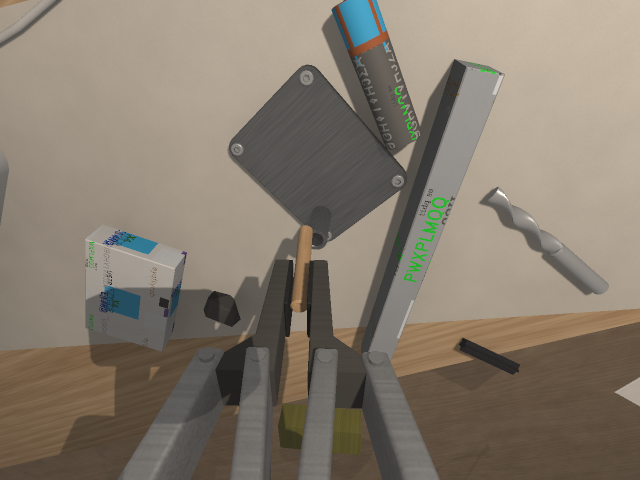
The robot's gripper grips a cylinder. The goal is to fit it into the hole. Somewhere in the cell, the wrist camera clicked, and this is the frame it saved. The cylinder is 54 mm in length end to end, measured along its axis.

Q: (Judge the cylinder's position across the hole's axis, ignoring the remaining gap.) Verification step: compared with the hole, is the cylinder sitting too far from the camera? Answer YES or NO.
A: NO
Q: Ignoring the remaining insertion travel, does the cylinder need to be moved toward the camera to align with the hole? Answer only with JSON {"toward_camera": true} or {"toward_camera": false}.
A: {"toward_camera": false}
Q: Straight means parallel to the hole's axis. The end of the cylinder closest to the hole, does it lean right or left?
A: It leans left.
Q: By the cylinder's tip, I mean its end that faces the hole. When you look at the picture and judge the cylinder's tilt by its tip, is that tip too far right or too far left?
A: The tip is too far left.
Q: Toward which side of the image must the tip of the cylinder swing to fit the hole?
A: Right
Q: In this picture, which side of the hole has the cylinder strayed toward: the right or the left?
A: It has strayed toward the left.
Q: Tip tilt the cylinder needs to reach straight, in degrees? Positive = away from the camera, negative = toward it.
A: +2°
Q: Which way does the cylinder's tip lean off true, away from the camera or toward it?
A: Toward
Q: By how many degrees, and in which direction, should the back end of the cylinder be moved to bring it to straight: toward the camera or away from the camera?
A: 2°, toward the camera
